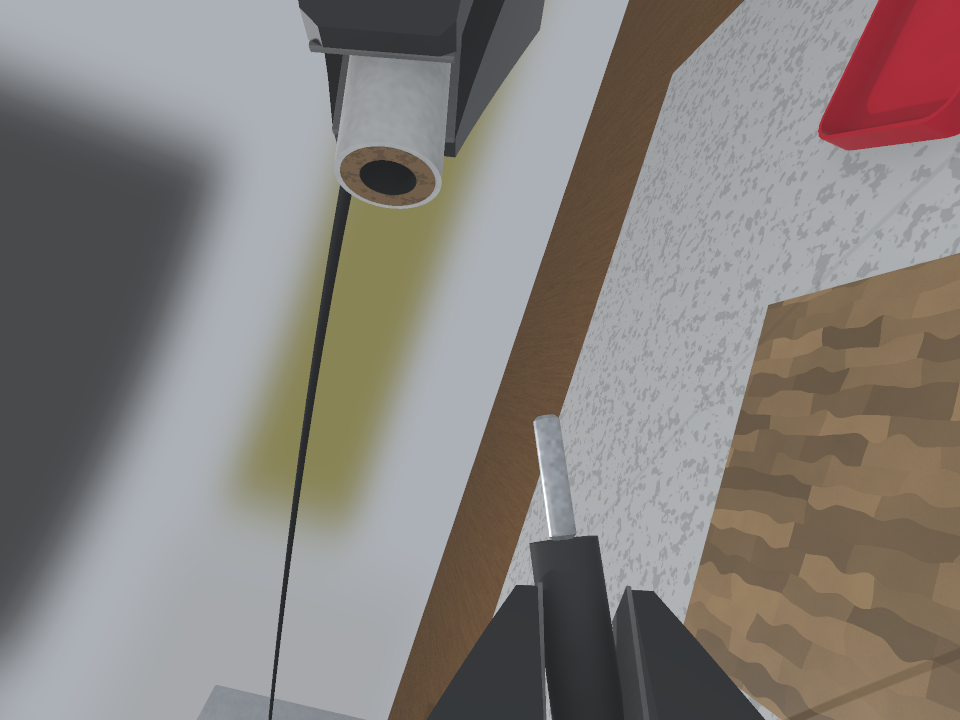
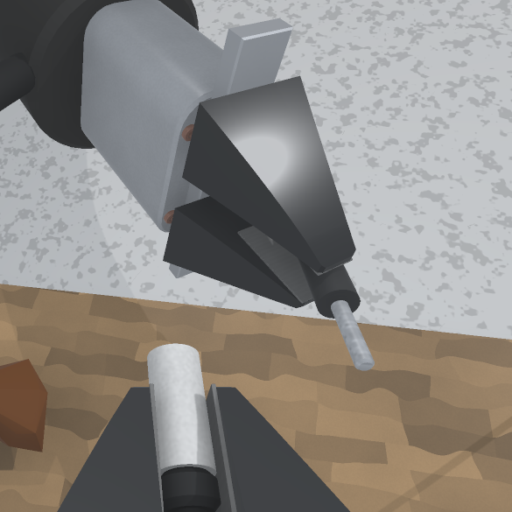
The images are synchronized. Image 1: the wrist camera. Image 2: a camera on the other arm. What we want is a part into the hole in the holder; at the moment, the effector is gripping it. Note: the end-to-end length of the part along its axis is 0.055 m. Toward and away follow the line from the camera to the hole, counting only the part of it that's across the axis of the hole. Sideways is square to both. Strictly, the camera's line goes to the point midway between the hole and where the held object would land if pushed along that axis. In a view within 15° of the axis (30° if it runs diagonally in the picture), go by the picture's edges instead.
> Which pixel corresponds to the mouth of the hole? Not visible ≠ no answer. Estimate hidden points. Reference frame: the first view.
(388, 178)

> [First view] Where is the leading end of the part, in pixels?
(545, 416)

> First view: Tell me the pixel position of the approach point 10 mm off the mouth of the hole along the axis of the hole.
(376, 286)

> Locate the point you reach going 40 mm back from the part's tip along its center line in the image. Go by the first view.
(587, 708)

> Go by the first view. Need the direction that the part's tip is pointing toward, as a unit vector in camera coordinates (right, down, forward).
[-0.12, -0.96, 0.24]

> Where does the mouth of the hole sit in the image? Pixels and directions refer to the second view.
(172, 356)

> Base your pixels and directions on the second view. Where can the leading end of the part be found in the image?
(365, 366)

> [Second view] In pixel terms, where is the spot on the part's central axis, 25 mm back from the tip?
(329, 283)

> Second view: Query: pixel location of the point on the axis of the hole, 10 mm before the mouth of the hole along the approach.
(167, 308)

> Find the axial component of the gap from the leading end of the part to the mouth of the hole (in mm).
8.7 mm

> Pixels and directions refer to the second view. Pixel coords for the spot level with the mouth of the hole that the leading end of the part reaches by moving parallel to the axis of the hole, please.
(381, 406)

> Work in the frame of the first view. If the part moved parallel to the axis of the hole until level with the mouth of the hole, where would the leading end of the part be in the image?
(546, 362)

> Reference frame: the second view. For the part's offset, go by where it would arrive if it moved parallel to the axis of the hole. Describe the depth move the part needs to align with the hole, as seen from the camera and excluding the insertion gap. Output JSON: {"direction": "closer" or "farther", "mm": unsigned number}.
{"direction": "closer", "mm": 34.2}

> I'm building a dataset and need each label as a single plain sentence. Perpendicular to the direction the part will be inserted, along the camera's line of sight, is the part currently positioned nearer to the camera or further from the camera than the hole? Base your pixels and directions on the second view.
It is positioned further from the camera.

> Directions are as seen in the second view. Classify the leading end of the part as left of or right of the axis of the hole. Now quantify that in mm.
Right, 33.9 mm

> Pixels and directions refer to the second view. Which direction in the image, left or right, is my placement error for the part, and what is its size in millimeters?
Right, 33.9 mm

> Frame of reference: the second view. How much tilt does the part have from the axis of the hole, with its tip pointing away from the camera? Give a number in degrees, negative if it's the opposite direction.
-10

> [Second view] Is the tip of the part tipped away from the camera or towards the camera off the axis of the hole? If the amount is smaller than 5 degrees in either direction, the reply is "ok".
Towards

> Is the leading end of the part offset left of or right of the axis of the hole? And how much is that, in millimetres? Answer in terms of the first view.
Right, 18.1 mm
